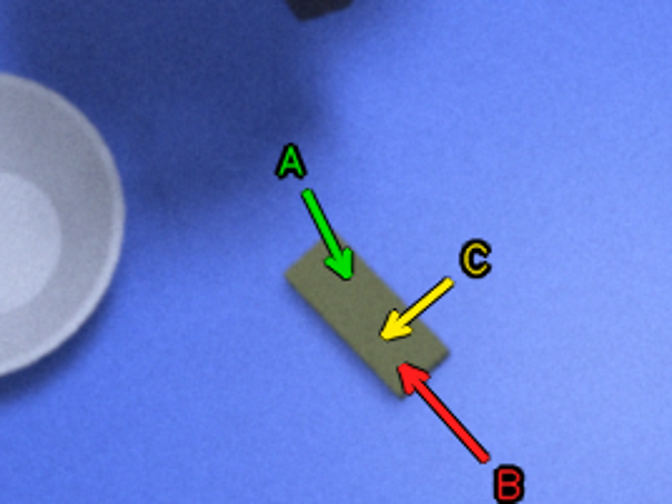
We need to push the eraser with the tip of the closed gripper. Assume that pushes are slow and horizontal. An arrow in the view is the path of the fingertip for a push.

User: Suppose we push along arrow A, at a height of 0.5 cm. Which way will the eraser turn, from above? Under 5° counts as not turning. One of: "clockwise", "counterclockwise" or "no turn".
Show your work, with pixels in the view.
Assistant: The push goes from (307, 193) to (347, 274).
In the view, it goes mostly down.
The center of mass is at (367, 314).
The push's line passes through the center of mass.
Pushing down, through the center of mass, slides it with almost no turn.
Answer: no turn
